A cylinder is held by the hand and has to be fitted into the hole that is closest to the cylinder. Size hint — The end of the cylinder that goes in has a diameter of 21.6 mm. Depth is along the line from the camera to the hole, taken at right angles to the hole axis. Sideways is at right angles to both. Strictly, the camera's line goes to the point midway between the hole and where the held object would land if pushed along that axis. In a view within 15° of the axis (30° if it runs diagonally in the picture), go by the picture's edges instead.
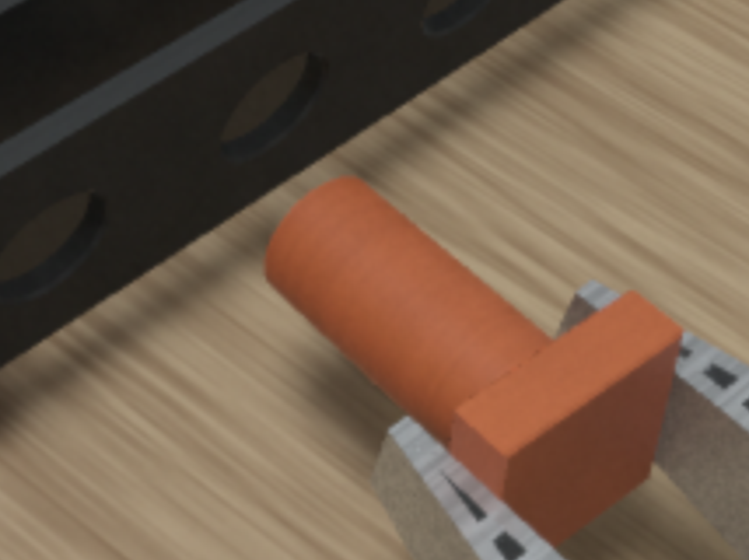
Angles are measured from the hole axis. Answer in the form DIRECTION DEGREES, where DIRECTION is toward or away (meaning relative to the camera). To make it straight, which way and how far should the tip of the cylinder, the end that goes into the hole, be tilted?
toward 11

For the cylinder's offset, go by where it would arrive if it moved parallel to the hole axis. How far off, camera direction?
4.9 mm too close to the camera.

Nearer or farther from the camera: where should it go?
farther

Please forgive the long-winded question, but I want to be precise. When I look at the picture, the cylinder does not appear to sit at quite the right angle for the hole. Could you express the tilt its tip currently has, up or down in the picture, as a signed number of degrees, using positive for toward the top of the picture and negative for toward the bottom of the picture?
-3°

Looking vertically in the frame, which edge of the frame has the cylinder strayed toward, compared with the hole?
The bottom edge

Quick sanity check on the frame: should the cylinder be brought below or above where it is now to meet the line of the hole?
Above

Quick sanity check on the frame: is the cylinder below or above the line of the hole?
Below
